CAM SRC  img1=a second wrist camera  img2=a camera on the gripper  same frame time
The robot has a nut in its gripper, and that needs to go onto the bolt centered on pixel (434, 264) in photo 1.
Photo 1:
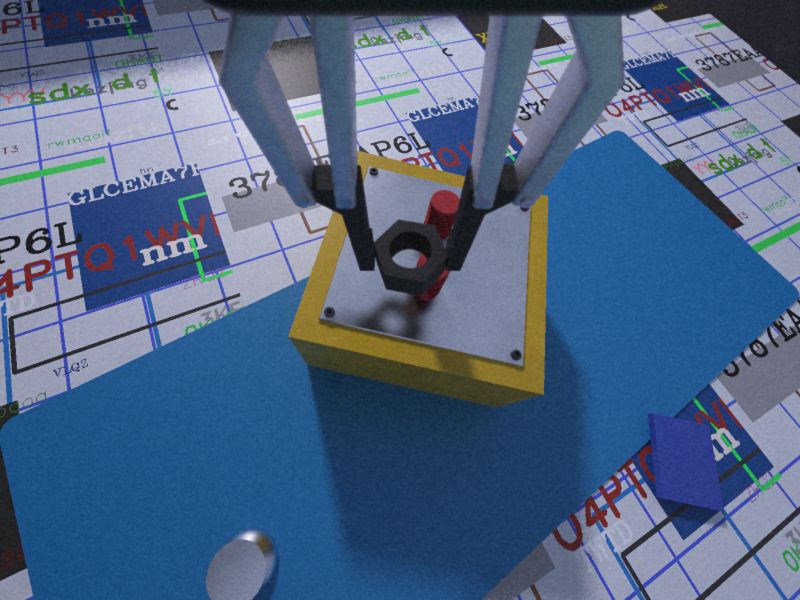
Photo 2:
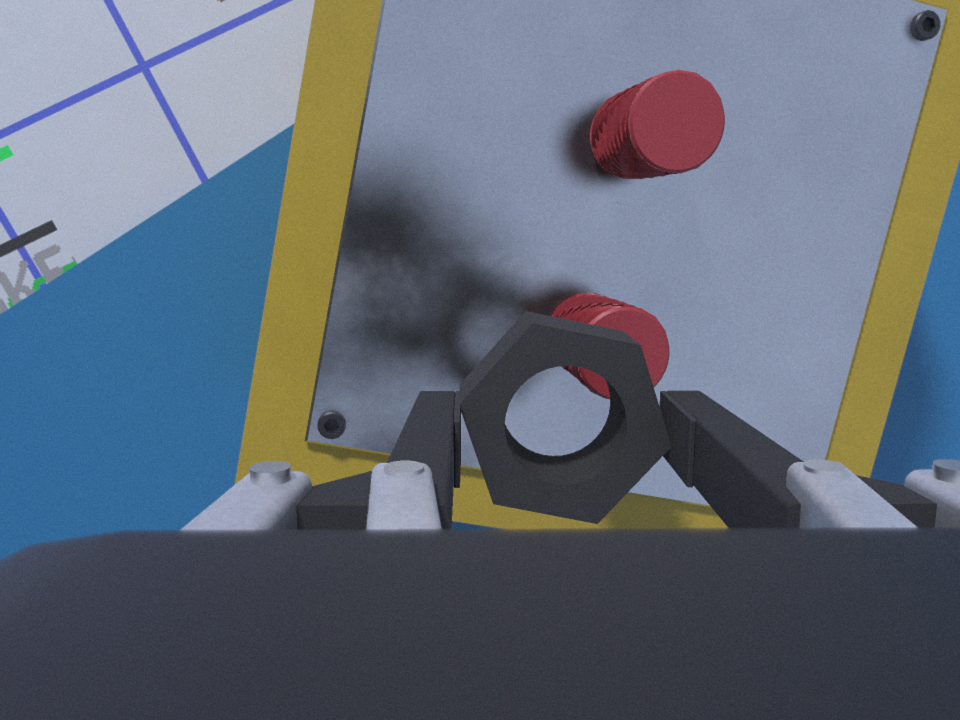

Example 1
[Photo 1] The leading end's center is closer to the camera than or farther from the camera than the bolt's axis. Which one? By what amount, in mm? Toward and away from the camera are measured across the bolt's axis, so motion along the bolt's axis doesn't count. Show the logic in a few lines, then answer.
Photo 1: leading end at (409, 266), bolt at (434, 264)
Photo 2: leading end at (555, 403), bolt at (624, 355)
Let g be the gap along the axis, d the offset away from photo 1's camera, and s the offset to the right in photo 1
s ≈ -12.8 mm
In photo 1 it looks -6.0 mm out along the axis: 0.53 g + 0.85 d + 0.05 s = -6.0
In photo 2 it looks 14.3 mm across the axis (down is positive): -0.98 d - 0.2 s = 14.3
Solving: g = 9.1 mm, d = -12.0 mm
Final answer: 12.0 mm closer
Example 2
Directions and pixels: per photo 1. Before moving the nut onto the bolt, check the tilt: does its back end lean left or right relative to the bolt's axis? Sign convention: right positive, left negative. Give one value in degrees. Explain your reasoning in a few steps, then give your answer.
Leading end at (409, 266)
10 mm back along its center line: (410, 256)
If it were straight, that would be at (412, 256)
The difference has a component of 2.0 px left
At about 1.98 px/mm, that's 2.0 / 1.98 = 1.0 mm
Its back end leans asin(1.0 / 10) = 6° that way, so its leading end points right
Final answer: -6
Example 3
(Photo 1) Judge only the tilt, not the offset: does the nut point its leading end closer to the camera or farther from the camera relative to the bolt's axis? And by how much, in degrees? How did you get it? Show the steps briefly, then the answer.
Leading end at (409, 266)
10 mm back along its center line: (410, 256)
If it were straight, that would be at (412, 256)
The difference has a component of 0.7 px closer to the camera
At about 1.7 px/mm, that's 0.7 / 1.7 = 0.4 mm
Its back end leans asin(0.4 / 10) = 2° that way, so its leading end points farther from the camera
Final answer: 2° farther
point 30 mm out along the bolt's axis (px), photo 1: (447, 233)
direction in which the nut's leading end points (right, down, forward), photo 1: [0.00, 0.39, 0.92]
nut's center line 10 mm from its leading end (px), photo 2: (561, 415)
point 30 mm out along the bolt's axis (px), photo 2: (677, 385)
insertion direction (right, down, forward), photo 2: [-0.12, -0.17, 0.98]
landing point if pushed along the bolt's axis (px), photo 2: (545, 392)
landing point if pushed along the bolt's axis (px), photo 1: (407, 274)
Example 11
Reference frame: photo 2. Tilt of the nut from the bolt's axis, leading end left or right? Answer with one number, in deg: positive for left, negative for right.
-6
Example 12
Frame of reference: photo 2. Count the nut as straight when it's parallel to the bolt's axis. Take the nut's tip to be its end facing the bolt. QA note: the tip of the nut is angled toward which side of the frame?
Right
